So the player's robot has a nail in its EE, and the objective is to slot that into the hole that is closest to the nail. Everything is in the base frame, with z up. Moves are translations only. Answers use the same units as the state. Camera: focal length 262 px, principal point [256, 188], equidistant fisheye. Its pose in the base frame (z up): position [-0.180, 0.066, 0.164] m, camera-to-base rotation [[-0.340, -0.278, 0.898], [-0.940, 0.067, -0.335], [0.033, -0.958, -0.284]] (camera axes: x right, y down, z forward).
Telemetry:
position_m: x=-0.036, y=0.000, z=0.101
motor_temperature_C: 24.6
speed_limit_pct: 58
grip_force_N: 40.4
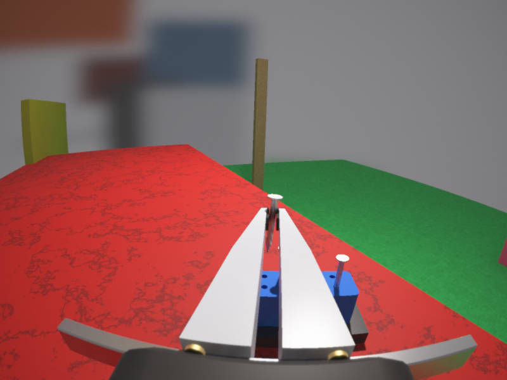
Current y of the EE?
0.000 m
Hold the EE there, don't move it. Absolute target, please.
x=-0.036, y=0.000, z=0.101
